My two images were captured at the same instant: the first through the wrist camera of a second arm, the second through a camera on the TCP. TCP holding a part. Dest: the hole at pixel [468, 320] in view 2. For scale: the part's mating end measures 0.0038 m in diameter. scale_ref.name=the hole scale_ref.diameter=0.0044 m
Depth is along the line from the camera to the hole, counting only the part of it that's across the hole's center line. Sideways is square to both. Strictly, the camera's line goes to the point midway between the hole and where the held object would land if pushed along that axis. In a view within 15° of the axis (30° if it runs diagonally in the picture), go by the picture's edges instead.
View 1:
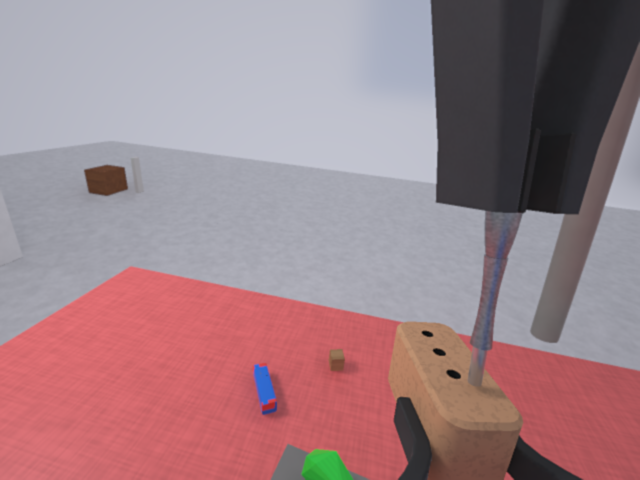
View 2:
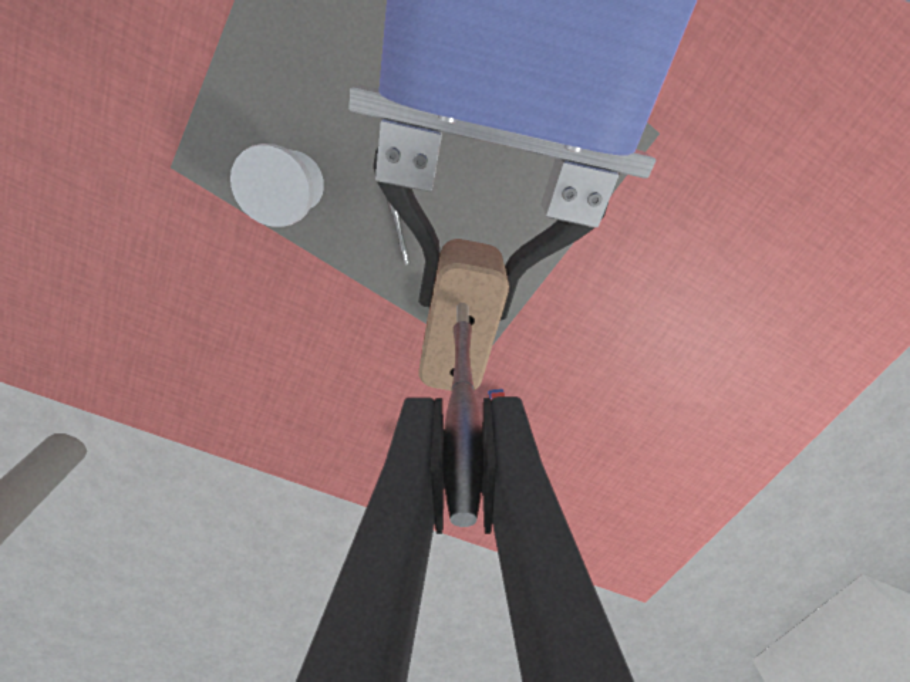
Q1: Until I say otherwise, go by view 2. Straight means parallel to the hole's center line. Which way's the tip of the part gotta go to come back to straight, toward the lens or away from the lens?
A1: Away

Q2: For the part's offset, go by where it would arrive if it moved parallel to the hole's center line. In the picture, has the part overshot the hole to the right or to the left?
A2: It has overshot to the left.

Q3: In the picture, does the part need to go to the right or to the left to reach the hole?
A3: It needs to go to the right.

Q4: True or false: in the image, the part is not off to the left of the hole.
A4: False

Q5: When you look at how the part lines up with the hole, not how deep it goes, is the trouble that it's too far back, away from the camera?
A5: No

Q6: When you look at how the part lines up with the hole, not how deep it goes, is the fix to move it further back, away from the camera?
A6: Yes

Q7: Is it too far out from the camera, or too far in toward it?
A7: Too far in toward the camera, 6.1 mm.
